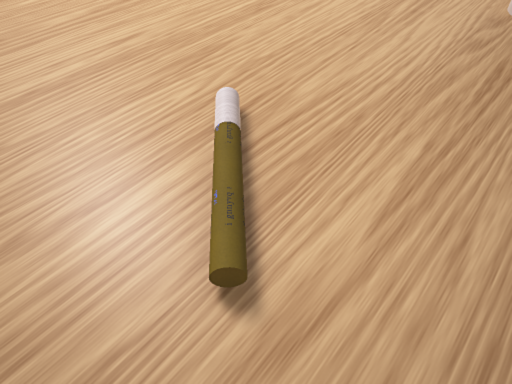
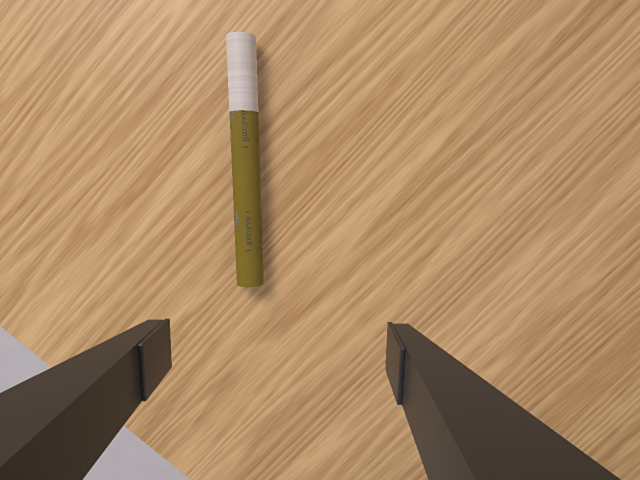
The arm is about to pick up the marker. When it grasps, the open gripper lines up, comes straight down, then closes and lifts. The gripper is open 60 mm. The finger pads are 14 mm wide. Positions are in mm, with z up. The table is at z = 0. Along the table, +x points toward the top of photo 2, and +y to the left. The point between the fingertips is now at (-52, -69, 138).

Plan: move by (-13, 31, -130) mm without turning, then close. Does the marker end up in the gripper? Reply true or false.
true
